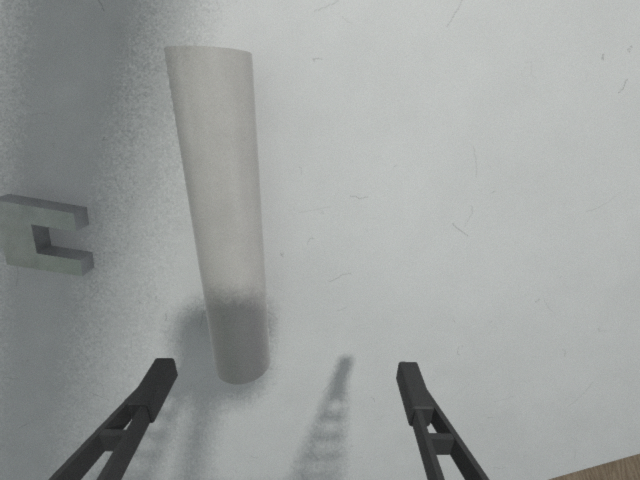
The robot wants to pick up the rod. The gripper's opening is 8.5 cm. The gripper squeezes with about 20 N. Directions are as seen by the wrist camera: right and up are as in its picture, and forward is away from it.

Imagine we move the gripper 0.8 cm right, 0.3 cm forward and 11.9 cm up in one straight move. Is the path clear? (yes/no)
no

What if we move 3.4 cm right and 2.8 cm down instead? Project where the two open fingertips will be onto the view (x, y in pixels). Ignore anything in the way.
(263, 439) and (483, 441)

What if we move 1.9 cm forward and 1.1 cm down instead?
(196, 373) and (386, 376)

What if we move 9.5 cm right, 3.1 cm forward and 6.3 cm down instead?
(401, 469) and (575, 471)

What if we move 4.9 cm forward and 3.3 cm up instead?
(218, 269) and (374, 272)
